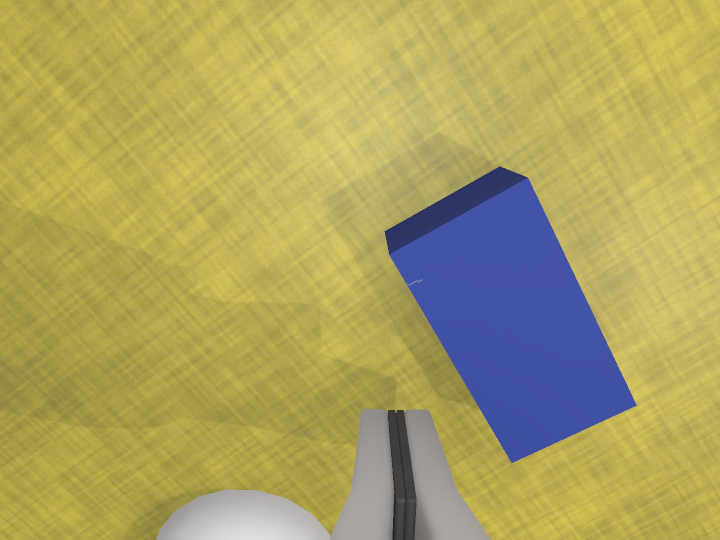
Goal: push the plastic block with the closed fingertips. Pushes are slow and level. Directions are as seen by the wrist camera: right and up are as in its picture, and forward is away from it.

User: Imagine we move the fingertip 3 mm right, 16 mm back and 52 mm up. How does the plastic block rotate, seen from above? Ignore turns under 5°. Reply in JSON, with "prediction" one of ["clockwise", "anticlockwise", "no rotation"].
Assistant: {"prediction": "clockwise"}
